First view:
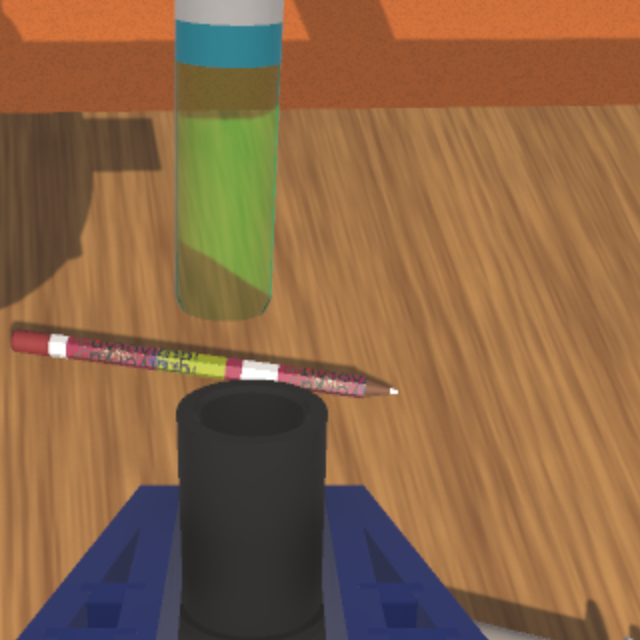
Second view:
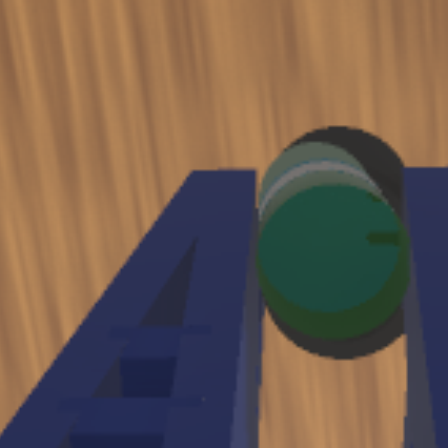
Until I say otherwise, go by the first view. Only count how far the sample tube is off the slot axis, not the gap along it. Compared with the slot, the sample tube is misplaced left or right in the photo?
Left
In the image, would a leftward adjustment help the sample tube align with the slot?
No
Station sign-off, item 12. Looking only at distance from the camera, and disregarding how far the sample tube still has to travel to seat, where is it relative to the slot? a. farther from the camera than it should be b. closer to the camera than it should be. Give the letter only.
a
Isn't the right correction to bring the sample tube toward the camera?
Yes
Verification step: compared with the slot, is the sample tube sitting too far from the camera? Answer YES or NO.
YES
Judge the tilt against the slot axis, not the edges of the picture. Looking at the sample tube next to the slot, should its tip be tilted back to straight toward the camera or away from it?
Its tip should be tilted back away from the camera.
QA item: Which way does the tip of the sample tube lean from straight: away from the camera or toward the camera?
The tip leans 2° toward the camera.
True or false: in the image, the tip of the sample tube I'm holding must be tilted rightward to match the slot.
True
